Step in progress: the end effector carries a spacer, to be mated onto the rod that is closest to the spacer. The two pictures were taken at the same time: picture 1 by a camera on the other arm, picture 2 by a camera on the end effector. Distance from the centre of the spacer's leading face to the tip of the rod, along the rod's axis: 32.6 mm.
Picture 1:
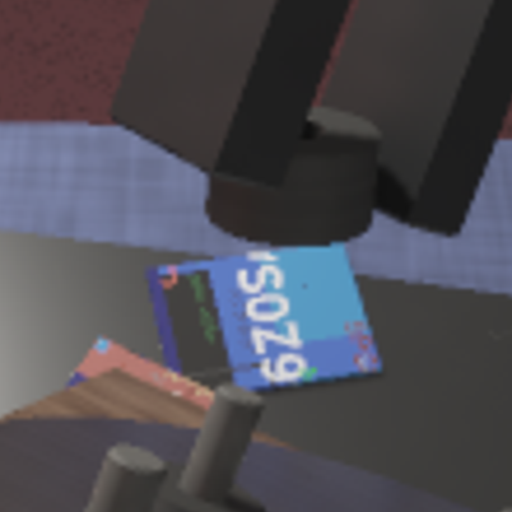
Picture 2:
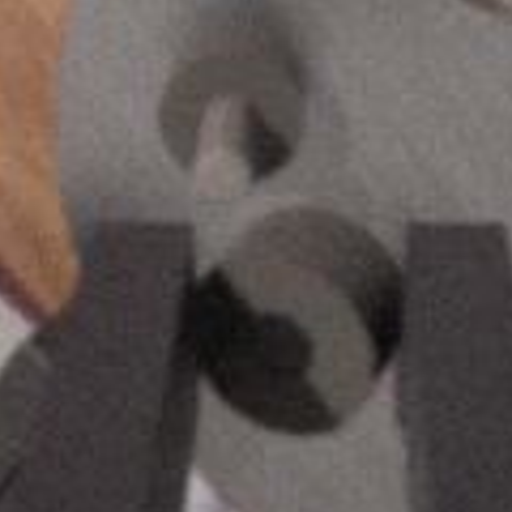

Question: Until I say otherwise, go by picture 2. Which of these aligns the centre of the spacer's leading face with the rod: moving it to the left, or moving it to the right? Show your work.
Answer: Leading end at (319, 290), rod at (222, 179)
Gap along the axis ≈ 32.6 mm
Pushed straight on, it lands at (321, 150)
Its miss has a component of 96.5 px to the right
Scale that way ≈ 7.64 px/mm
Offset = 96.5 / 7.64 = 12.6 mm
=> Left

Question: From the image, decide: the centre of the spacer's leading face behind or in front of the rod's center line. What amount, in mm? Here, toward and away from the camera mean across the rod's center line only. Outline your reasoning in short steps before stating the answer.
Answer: Picture 2: leading end at (319, 290), rod at (222, 179)
Picture 1: leading end at (289, 216), rod at (139, 456)
Let g be the gap along the axis, d the offset away from picture 2's camera, and s the offset to the right in picture 2
s ≈ 12.6 mm
In picture 2 it looks 10.5 mm out along the axis: 0.49 g + 0.87 d - 0.06 s = 10.5
In picture 1 it looks 34.6 mm out along the axis: 0.95 g - 0.26 d + 0.19 s = 34.6
Solving: g = 32.4 mm, d = -5.3 mm
=> In front, 5.3 mm

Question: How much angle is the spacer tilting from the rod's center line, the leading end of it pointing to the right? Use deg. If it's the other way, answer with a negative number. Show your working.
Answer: Leading end at (319, 290)
10 mm back along its center line: (283, 339)
If it were straight, that would be at (319, 345)
The difference has a component of 35.6 px to the left
At about 9.73 px/mm, that's 35.6 / 9.73 = 3.7 mm
Its back end leans asin(3.7 / 10) = 22° that way, so its leading end points to the right
=> 22

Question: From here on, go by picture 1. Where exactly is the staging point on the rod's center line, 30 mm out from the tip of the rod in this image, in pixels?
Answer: (223, 230)

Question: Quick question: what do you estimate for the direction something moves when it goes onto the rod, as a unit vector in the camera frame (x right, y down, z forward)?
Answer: [-0.34, 0.90, 0.26]

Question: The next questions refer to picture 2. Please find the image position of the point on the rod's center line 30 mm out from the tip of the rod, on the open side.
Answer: (203, 310)

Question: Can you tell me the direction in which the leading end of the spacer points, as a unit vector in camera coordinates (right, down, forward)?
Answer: [0.37, -0.32, 0.88]

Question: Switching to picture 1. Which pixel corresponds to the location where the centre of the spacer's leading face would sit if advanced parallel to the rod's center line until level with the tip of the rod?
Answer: (200, 448)
